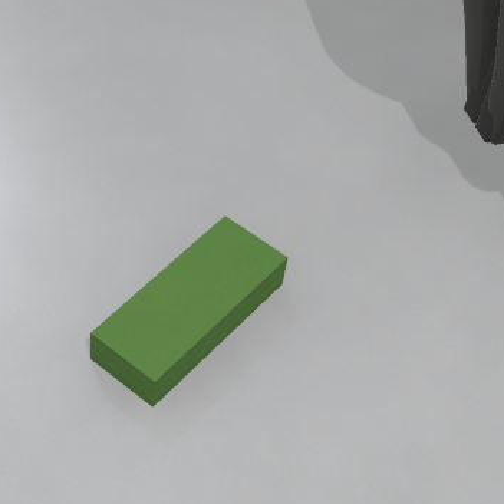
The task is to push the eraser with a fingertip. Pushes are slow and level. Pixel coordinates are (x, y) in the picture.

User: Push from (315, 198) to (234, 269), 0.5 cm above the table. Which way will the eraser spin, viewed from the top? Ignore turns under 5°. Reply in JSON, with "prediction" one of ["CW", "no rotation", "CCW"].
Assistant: {"prediction": "no rotation"}
